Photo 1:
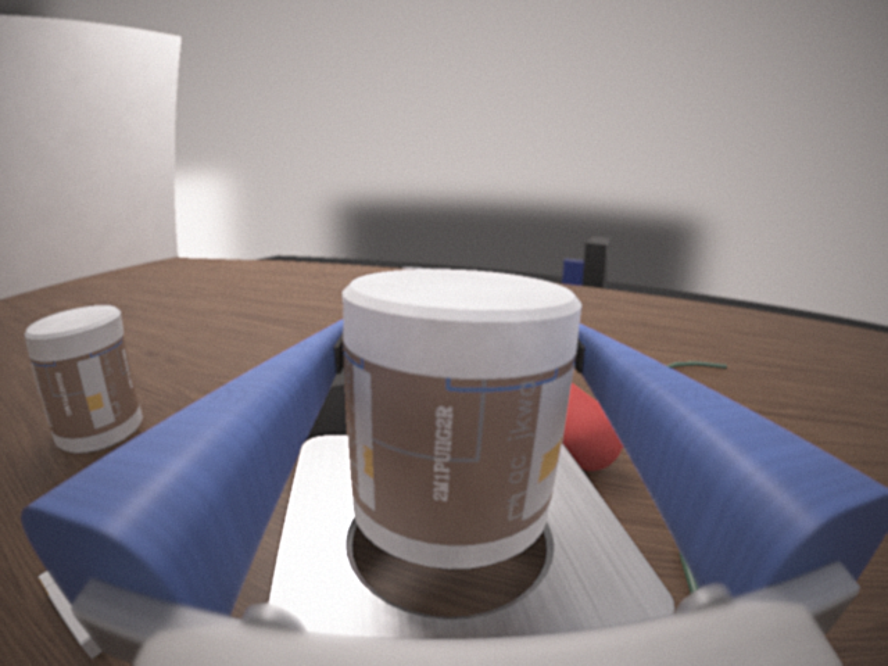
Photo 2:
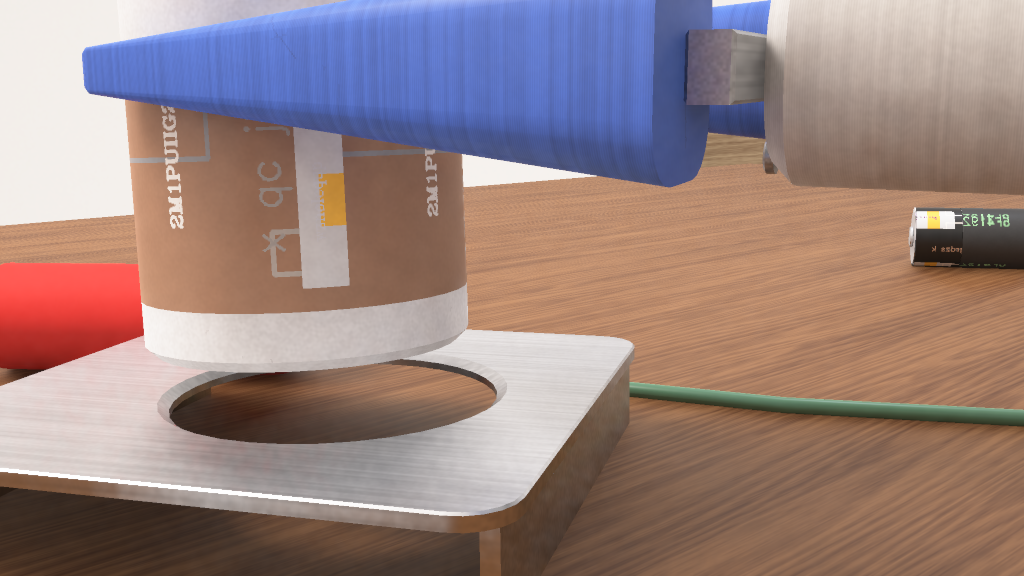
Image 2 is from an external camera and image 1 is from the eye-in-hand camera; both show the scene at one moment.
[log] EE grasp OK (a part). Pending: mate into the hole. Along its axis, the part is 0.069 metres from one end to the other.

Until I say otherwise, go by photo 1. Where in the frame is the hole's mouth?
(449, 536)

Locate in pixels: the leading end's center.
(450, 504)

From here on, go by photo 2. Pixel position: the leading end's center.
(311, 340)

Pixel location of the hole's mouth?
(336, 389)

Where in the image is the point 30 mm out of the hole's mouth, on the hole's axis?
(329, 235)

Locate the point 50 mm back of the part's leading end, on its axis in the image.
(295, 78)

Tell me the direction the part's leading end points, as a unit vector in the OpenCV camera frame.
[0.03, 0.99, 0.14]

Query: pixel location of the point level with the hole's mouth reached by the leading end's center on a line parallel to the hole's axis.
(313, 386)

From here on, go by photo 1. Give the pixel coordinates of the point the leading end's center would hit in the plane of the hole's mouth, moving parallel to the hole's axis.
(449, 525)

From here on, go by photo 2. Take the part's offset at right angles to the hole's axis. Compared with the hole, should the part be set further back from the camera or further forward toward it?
Further forward

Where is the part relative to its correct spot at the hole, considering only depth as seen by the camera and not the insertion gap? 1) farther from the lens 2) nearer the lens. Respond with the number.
1

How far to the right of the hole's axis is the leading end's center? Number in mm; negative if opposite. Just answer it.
-4.4

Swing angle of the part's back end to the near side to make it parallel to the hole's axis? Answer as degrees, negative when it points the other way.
+2.3

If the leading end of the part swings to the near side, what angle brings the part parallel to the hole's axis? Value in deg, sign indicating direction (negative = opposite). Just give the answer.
-2.3

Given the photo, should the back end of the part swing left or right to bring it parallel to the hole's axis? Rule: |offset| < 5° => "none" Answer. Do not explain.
none

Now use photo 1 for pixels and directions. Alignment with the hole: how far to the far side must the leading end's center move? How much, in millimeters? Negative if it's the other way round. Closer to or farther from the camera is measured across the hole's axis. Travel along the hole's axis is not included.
-5.3
